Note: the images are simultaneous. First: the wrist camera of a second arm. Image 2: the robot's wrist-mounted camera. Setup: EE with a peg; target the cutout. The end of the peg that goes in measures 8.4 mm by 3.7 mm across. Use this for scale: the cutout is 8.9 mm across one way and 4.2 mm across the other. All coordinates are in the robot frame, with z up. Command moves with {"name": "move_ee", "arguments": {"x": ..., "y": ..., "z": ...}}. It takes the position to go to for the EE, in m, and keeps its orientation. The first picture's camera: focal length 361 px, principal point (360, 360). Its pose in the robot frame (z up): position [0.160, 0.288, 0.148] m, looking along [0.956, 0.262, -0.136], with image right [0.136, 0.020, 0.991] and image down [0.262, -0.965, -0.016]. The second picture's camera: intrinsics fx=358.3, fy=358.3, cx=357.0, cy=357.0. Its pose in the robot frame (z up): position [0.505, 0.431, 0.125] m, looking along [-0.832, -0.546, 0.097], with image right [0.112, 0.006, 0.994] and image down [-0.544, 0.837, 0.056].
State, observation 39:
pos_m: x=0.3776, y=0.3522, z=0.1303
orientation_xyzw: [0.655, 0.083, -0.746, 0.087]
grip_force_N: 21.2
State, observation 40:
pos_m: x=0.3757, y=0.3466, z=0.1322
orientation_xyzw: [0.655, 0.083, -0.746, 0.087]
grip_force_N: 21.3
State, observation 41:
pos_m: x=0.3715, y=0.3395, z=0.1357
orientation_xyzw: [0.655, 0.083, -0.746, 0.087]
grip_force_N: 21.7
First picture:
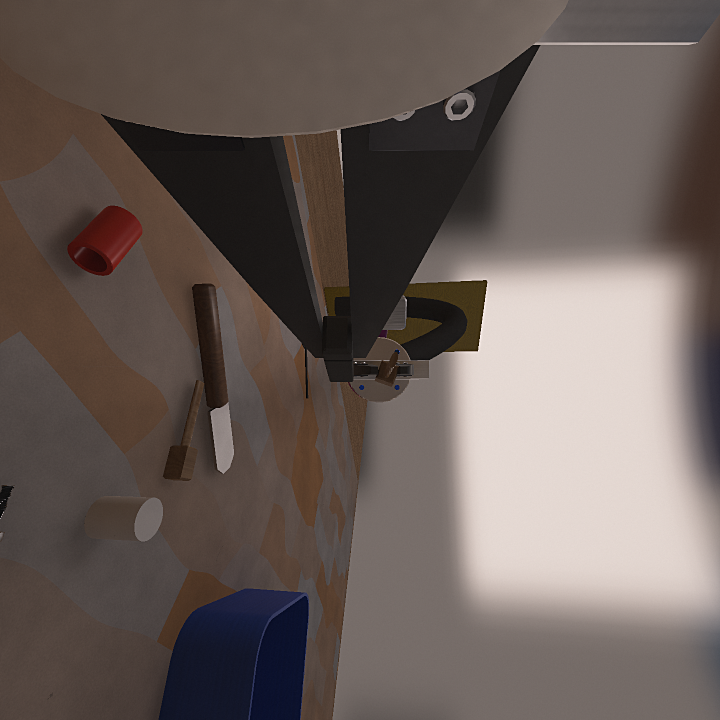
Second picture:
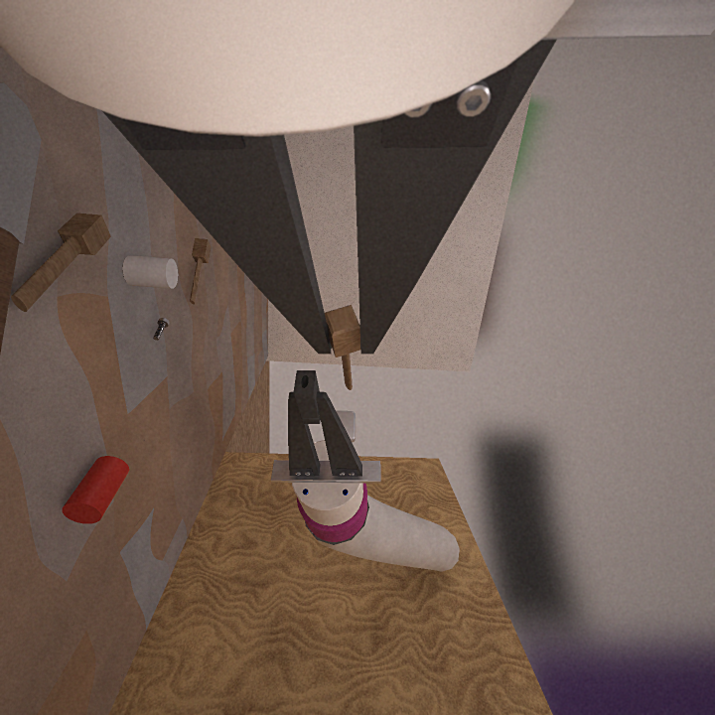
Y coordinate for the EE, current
0.3395
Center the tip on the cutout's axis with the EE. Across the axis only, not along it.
{"name": "move_ee", "arguments": {"x": 0.3677, "y": 0.3340, "z": 0.1107}}
